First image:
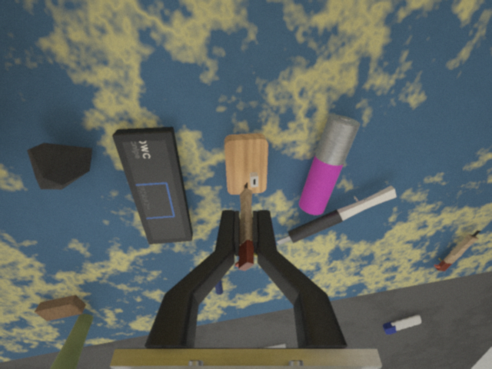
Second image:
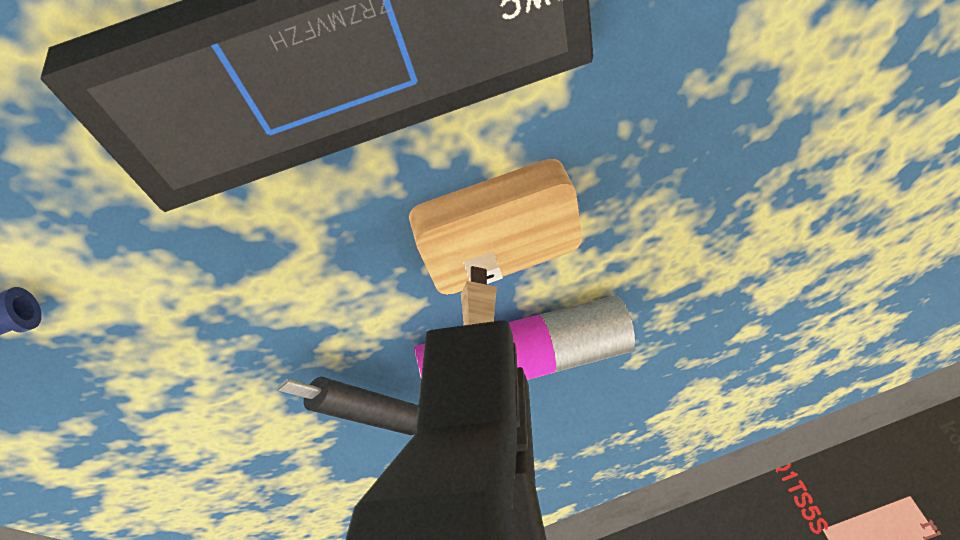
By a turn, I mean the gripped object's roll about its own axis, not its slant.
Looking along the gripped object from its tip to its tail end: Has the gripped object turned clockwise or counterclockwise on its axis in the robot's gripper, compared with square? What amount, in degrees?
Counterclockwise, 30°
